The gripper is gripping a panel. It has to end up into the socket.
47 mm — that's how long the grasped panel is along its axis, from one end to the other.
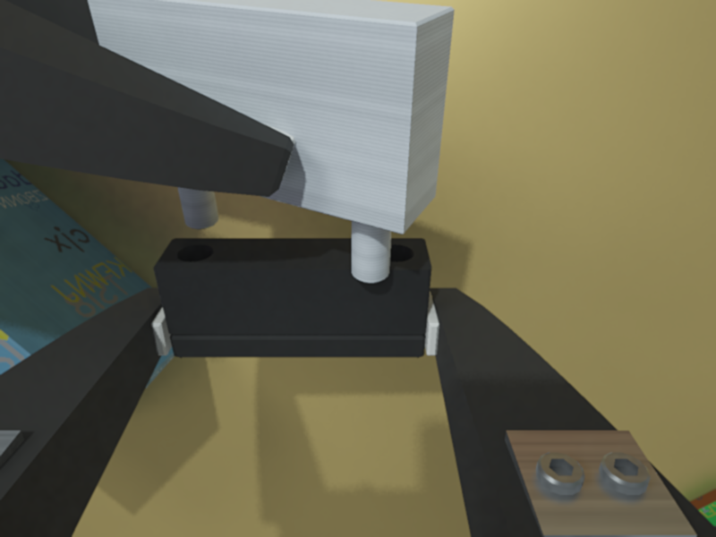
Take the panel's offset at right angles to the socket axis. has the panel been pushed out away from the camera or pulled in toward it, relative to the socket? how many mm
pushed out away from the camera, 1.3 mm
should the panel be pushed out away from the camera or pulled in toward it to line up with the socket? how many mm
pulled in toward the camera, 1.3 mm
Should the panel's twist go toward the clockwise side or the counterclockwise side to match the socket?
counterclockwise
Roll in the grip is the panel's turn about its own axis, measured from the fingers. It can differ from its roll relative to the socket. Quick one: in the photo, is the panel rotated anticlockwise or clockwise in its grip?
It's rotated clockwise in its grip.
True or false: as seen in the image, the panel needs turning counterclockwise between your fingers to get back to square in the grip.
True
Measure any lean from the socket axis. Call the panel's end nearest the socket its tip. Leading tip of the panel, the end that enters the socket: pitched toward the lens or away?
Away
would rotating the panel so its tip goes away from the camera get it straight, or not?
no
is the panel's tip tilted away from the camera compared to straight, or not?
yes
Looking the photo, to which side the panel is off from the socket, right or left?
Left
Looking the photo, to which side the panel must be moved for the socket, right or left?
Right
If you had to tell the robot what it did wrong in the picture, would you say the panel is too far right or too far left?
I'd say it's too far left.
